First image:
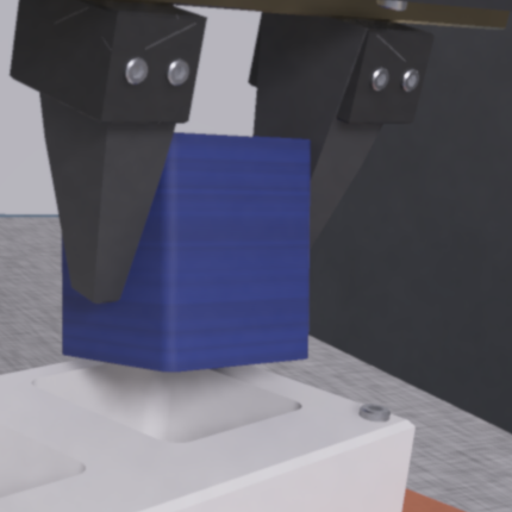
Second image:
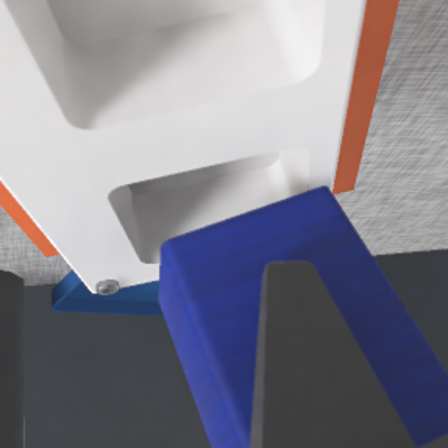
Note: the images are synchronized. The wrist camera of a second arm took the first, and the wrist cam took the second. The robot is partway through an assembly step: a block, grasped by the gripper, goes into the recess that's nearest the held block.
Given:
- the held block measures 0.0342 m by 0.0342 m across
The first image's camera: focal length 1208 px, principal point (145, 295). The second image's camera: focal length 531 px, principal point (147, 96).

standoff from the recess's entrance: 5 mm

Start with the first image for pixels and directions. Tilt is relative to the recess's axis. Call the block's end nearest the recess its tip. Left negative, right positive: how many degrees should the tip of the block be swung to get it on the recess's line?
-6°

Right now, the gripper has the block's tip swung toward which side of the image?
Right
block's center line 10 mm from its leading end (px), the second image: (258, 294)
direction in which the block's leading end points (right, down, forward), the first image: [0.00, 1.00, 0.06]

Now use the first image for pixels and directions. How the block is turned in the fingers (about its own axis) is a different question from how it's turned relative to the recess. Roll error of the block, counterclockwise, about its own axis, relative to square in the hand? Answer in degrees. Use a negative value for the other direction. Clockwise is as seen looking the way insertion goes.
0
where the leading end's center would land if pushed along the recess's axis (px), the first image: (180, 383)
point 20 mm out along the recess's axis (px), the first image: (179, 288)

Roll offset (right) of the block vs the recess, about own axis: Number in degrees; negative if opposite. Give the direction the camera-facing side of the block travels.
-10
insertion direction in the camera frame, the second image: [-0.14, -0.76, 0.63]
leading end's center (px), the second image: (236, 248)
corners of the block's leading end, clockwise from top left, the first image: (57, 354), (196, 343), (313, 359), (168, 373)
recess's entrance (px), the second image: (215, 213)
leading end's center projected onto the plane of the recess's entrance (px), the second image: (230, 224)

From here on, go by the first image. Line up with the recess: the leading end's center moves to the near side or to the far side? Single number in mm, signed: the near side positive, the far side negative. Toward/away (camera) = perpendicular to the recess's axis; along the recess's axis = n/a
7

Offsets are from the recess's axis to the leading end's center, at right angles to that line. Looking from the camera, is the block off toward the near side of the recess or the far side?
Far side
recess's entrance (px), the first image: (167, 393)
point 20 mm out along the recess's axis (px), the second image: (240, 313)

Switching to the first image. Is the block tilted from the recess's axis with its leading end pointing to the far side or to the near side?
near side

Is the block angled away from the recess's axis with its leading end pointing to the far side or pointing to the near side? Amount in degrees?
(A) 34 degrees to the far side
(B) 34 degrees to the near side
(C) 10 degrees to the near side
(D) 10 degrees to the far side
C

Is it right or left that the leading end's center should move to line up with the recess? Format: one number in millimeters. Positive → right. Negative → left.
-2

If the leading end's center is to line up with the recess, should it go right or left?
left
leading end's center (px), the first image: (183, 356)
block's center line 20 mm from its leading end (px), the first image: (183, 250)
